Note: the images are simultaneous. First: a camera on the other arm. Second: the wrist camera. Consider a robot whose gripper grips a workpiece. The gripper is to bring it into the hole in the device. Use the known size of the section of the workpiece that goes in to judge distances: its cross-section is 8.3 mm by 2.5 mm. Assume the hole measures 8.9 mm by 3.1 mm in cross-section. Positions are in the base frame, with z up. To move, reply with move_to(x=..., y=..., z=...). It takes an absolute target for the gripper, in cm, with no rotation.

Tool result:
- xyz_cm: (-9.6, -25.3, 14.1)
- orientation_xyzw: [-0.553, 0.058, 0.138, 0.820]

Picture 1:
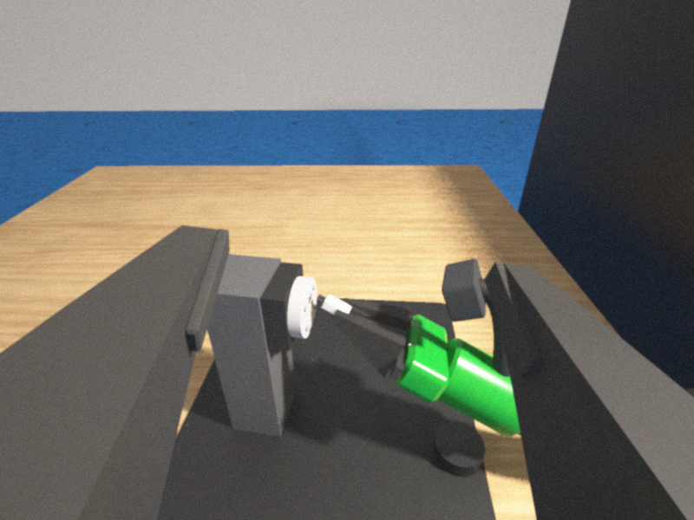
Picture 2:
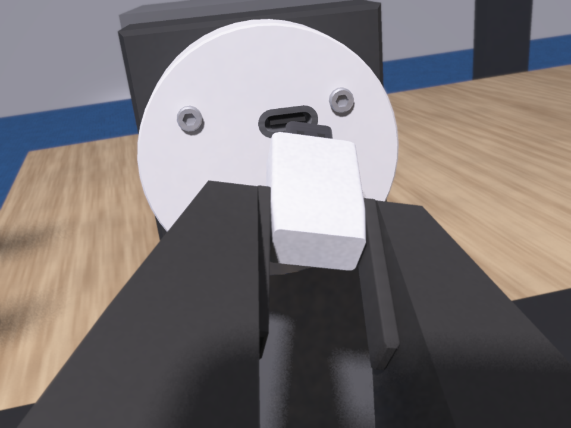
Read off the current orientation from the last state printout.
[-0.553, 0.058, 0.138, 0.820]
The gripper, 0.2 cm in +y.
move_to(x=-9.6, y=-25.1, z=14.1)
